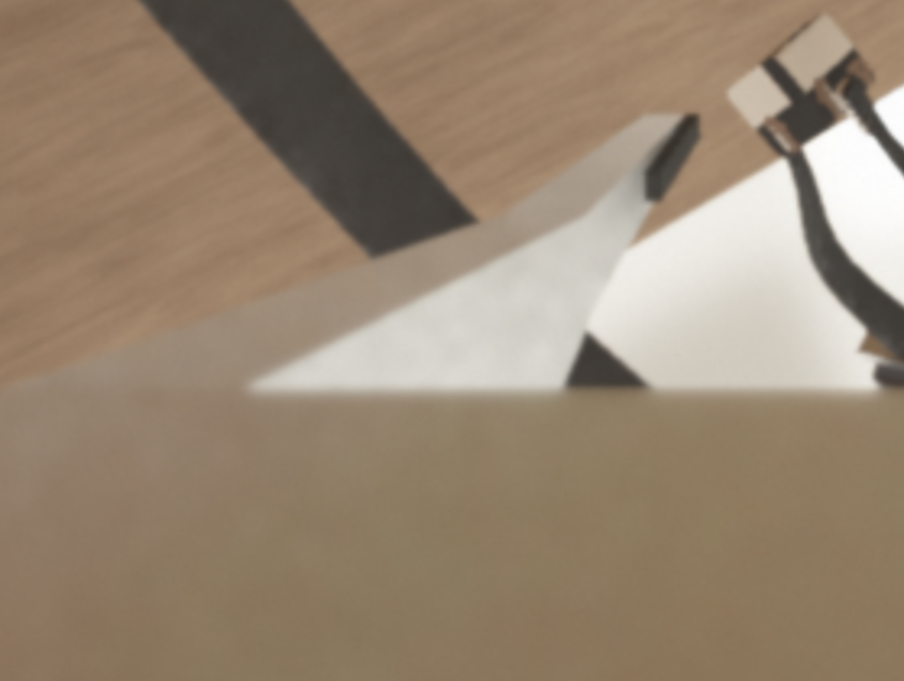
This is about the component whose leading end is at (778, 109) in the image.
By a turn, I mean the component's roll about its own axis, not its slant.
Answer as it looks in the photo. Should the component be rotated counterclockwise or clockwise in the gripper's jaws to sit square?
Clockwise
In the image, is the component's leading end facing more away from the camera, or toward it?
Toward
